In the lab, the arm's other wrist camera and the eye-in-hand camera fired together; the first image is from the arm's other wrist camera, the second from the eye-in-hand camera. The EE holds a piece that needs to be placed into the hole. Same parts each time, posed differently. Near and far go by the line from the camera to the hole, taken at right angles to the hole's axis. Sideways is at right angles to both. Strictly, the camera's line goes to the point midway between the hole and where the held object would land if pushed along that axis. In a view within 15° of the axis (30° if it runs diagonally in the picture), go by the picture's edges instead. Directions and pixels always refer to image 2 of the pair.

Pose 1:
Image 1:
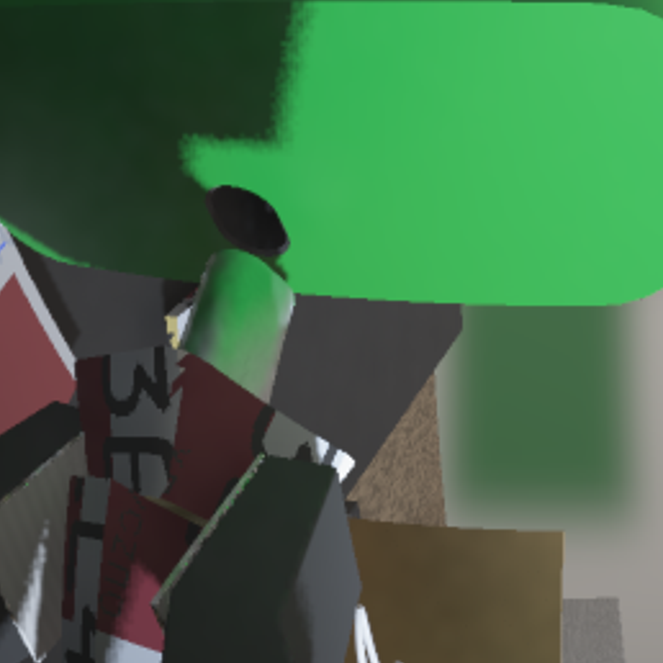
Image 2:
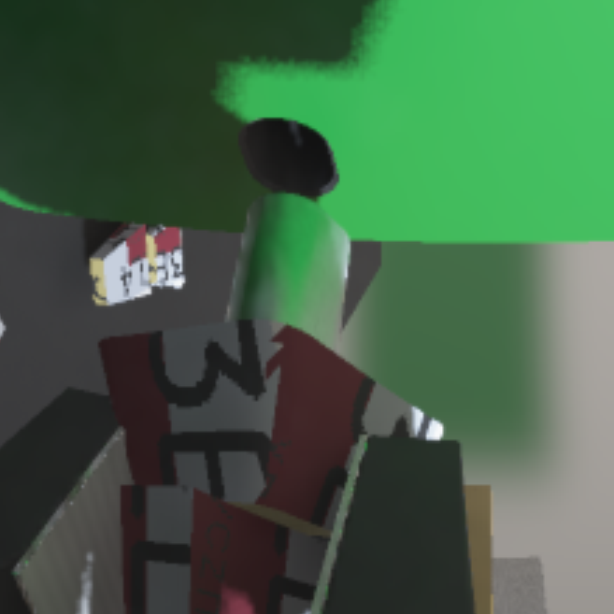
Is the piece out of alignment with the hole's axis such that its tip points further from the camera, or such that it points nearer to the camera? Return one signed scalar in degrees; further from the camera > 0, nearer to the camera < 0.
2
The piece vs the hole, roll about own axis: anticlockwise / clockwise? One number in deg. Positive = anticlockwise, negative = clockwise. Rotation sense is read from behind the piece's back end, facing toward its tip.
24
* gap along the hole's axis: 6.5 mm

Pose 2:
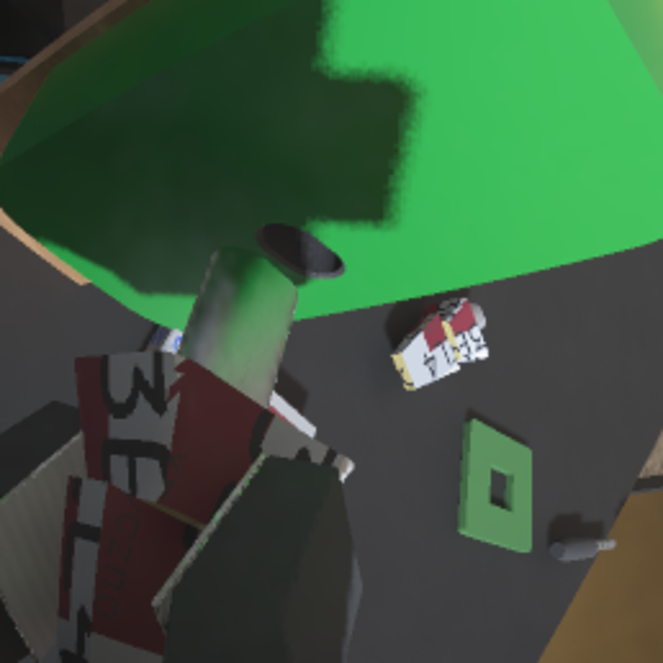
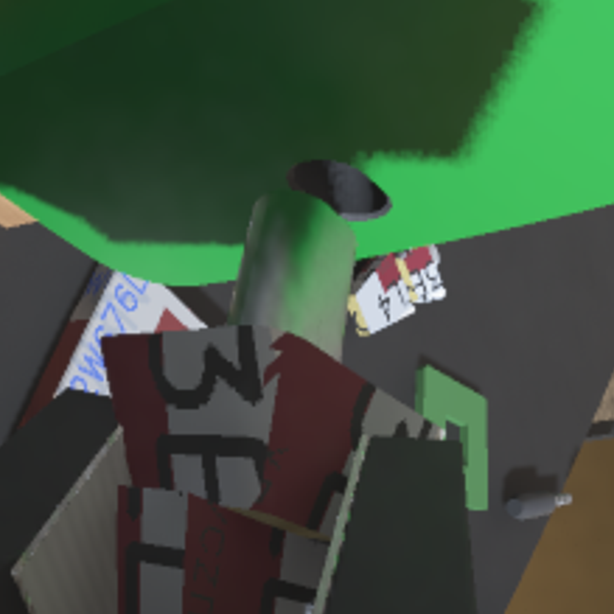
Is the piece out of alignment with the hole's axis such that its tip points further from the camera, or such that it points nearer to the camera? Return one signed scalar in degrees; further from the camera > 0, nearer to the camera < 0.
3
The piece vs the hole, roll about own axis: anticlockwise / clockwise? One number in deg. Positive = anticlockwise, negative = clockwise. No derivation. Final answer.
-2
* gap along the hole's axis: 8.7 mm

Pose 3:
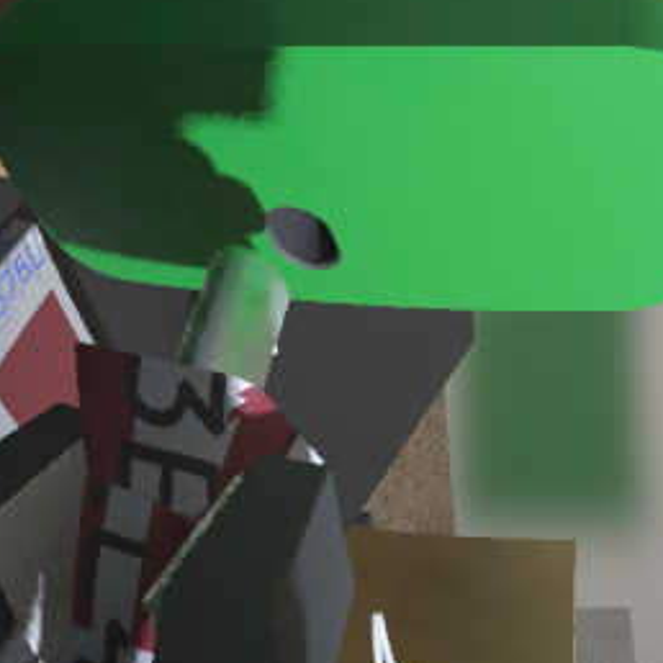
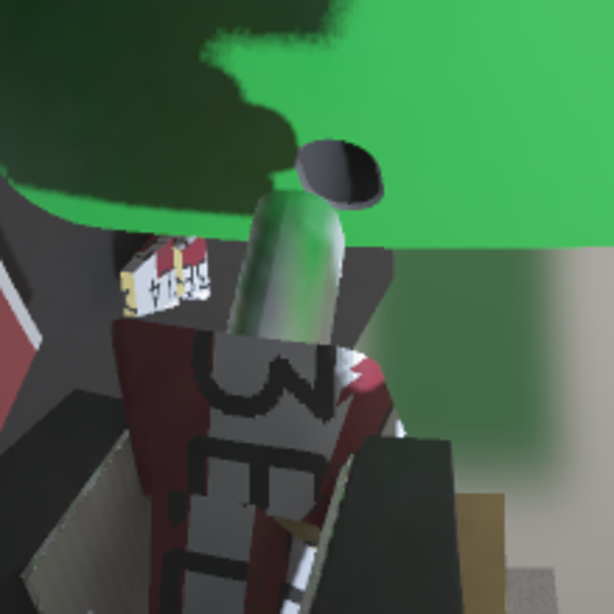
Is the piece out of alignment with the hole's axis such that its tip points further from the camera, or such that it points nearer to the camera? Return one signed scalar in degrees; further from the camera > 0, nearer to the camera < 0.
-1
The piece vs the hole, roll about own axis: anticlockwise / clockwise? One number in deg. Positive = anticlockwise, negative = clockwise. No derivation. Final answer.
-1
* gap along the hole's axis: 11.5 mm
